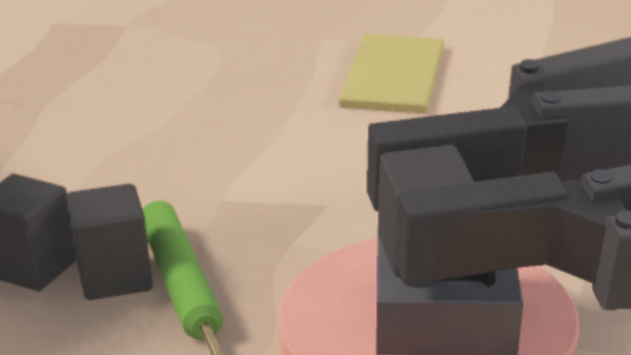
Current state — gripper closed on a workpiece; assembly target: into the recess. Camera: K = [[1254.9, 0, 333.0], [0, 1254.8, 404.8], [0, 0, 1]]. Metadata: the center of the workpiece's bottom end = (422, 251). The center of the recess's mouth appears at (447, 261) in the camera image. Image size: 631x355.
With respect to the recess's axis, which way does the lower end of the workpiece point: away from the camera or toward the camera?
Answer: away
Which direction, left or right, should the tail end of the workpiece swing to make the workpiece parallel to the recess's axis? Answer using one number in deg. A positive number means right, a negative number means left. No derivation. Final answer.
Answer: -1
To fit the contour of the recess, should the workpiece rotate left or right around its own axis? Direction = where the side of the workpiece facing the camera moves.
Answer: left
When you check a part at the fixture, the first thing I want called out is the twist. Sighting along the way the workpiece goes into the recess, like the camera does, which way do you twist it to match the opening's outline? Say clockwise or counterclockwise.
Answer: clockwise
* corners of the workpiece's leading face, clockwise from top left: (380, 235), (446, 226), (465, 268), (398, 278)
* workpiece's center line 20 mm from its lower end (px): (427, 181)
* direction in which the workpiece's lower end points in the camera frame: [0.00, 0.70, 0.71]
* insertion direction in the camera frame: [0.01, 0.77, 0.64]
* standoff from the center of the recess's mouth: 2.5 mm
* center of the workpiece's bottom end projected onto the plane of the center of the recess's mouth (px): (422, 260)
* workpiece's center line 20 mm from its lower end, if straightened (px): (425, 176)
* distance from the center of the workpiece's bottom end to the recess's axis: 5.9 mm
